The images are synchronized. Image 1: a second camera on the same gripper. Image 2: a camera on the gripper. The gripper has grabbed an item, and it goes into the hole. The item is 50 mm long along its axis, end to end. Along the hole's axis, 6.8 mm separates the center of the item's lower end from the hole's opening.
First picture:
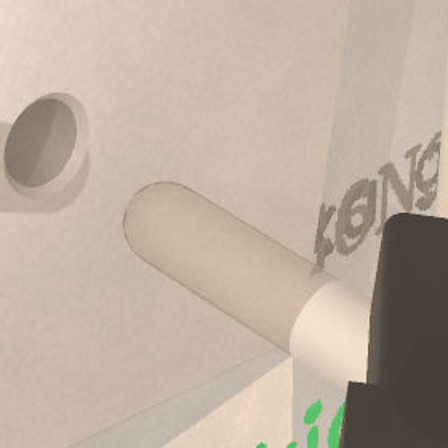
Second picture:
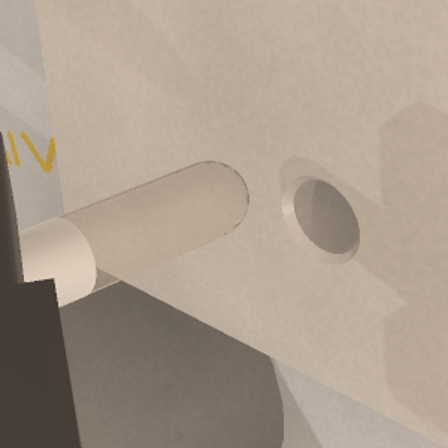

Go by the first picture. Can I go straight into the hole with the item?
Not yet. Tilt the item's tail end 4.9° toward the top of the picture and 4.9° toward the viewer, pivoting on its tip. Shift the item 1.4 mm toward the top of the picture and 7.9 mm toward the viewer. Then guide it straight in.
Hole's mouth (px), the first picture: [47, 146]
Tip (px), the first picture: [136, 205]
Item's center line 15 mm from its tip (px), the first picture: [246, 274]
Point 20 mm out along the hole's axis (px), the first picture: [195, 218]
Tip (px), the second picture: [236, 188]
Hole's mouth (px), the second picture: [320, 220]
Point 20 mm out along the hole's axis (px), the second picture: [194, 298]
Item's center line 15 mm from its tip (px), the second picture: [136, 229]
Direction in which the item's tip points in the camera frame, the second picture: [0.83, -0.32, 0.46]
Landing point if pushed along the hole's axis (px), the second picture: [277, 164]
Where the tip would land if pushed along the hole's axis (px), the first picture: [89, 182]
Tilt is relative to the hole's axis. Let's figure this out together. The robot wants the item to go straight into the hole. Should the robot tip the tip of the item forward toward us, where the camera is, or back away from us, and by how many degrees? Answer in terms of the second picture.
Forward toward us, 3.3 degrees.
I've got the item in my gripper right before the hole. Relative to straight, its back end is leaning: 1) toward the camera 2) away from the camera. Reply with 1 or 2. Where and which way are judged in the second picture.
1
